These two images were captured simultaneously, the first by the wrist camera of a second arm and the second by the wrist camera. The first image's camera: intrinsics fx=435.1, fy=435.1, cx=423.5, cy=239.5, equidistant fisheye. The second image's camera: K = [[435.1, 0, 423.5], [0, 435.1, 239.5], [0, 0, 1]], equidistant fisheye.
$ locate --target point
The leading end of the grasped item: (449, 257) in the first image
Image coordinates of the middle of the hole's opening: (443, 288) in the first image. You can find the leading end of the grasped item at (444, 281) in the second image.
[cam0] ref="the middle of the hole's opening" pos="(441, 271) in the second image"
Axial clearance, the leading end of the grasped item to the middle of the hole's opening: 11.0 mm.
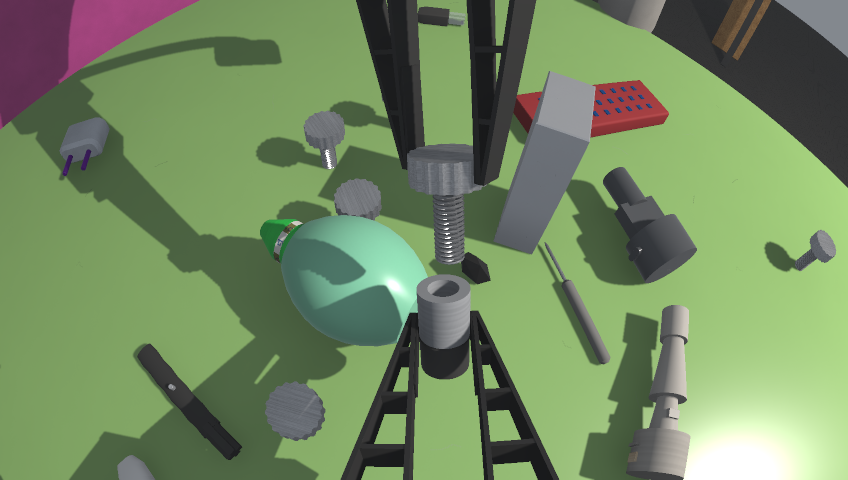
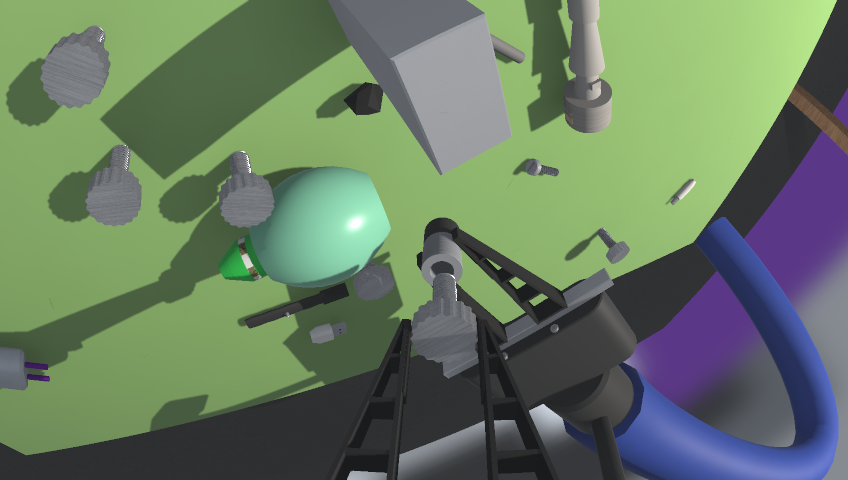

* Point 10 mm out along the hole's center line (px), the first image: (442, 262)
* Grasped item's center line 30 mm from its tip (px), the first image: (447, 169)
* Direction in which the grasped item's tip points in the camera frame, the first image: [0.05, 0.90, 0.44]
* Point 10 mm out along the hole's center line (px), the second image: (441, 284)
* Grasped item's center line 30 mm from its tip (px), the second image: (444, 329)
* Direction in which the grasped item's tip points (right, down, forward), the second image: [0.04, -0.51, 0.86]
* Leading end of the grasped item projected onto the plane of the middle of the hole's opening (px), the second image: (444, 267)
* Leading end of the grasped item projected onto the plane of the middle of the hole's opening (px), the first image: (450, 286)
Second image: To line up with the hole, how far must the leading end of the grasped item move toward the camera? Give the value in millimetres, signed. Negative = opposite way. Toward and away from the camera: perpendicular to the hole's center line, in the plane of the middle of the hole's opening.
-2.3
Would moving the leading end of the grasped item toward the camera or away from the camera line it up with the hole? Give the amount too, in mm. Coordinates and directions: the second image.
Away, 2.3 mm
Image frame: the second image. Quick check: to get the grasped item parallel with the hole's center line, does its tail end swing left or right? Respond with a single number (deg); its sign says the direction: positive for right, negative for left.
0
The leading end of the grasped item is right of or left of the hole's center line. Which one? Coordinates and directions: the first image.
Right
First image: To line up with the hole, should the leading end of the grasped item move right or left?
Left
